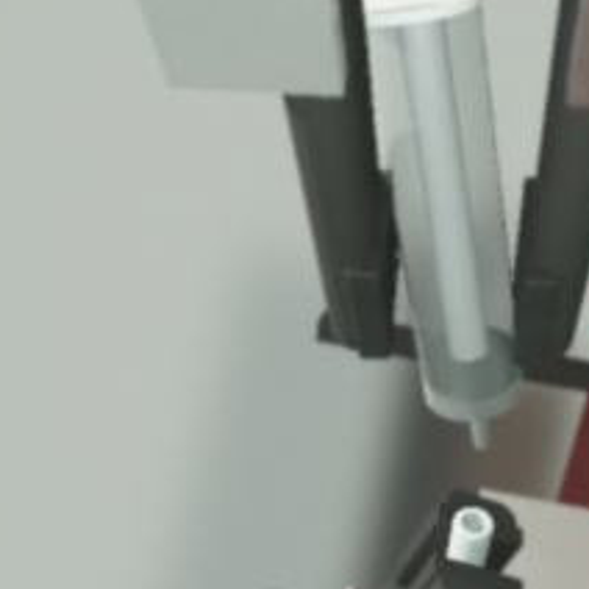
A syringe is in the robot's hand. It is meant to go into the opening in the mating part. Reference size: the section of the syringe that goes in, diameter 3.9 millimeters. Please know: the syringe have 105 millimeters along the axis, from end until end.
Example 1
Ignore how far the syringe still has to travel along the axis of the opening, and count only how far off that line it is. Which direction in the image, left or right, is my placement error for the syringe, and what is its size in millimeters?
Left, 1 mm

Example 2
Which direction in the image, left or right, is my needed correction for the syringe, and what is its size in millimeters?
Right, 1 mm

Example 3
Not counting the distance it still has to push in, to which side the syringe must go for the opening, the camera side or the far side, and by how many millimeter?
To the camera side, 2 mm.

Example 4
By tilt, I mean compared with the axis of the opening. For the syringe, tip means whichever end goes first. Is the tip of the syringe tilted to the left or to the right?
The tip is tilted to the right.

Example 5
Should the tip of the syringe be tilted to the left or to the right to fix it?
The tip should be tilted to the left.

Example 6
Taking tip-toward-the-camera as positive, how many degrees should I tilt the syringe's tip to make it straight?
-4 degrees

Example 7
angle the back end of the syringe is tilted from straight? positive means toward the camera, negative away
-4°
